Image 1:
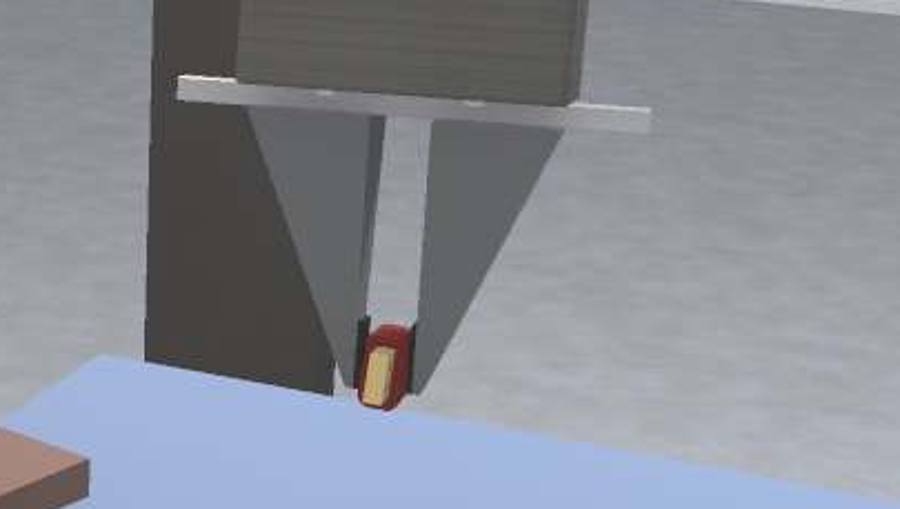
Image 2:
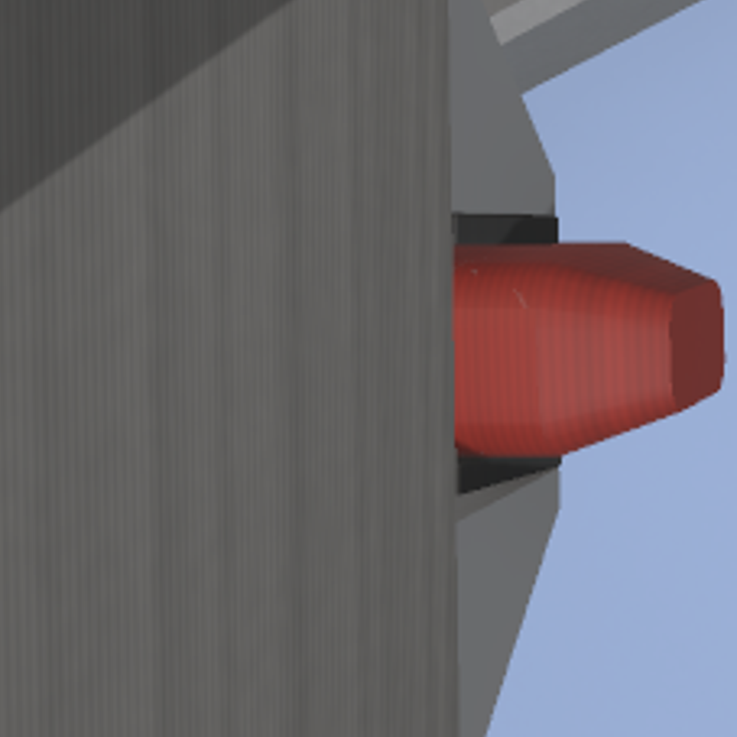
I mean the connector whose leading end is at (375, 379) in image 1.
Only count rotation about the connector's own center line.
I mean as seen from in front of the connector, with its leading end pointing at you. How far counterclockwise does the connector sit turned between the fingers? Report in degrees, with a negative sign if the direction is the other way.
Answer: -4.4
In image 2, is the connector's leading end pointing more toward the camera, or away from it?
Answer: Away
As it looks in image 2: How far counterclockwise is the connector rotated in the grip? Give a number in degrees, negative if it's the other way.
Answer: 4.4
